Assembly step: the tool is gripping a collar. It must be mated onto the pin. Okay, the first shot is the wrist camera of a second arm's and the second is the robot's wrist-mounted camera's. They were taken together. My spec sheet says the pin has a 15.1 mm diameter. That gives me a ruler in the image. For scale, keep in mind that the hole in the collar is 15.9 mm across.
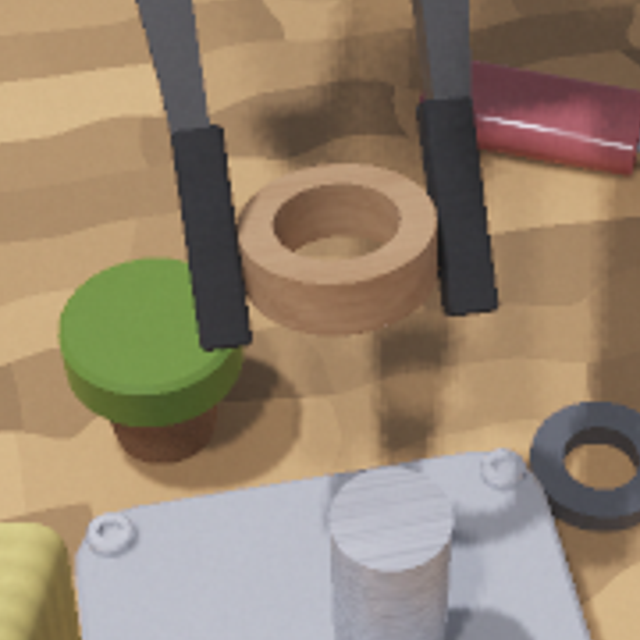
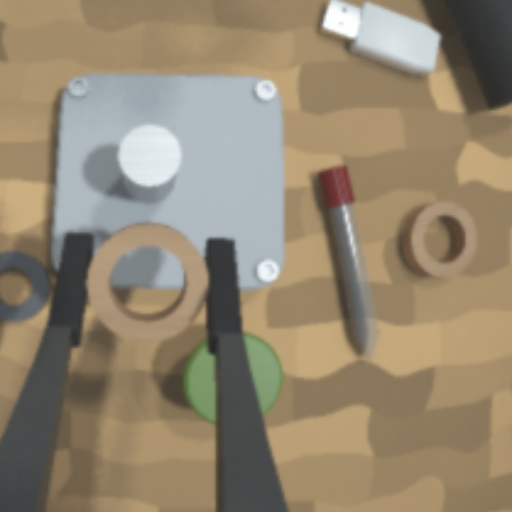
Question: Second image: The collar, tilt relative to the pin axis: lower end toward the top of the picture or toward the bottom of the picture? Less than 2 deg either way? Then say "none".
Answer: Up

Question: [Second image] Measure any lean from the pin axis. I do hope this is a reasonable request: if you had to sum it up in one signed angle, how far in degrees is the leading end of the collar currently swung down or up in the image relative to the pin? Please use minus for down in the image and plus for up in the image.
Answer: +10°

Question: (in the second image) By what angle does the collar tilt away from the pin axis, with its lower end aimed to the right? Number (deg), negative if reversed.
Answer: -1

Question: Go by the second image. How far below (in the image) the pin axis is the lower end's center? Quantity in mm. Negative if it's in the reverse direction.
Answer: 29.9

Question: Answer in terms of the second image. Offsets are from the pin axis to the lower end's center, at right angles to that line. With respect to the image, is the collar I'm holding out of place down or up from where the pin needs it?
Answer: down
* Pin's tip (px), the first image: (391, 517)
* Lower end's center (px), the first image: (341, 274)
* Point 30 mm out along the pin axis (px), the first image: (392, 361)
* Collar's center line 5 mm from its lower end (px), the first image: (338, 242)
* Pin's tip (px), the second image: (149, 155)
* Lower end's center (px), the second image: (147, 278)
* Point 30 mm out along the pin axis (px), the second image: (150, 123)
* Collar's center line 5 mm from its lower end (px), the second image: (147, 281)
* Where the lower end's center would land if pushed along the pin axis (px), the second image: (147, 278)
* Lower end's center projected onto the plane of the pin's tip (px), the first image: (342, 333)
